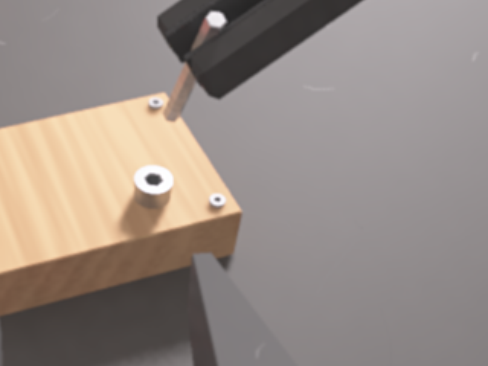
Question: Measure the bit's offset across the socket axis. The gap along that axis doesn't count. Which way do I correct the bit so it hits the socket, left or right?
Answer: left
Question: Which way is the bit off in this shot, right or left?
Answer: It's off to the right.
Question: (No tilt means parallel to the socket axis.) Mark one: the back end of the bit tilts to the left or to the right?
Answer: right
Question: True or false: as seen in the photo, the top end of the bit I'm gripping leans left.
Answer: False
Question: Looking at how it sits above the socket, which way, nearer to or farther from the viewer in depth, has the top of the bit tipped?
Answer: Toward the viewer
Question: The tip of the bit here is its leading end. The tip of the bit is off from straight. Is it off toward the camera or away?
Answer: away
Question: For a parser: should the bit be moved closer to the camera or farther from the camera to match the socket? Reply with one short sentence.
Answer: It should be moved closer to the camera.
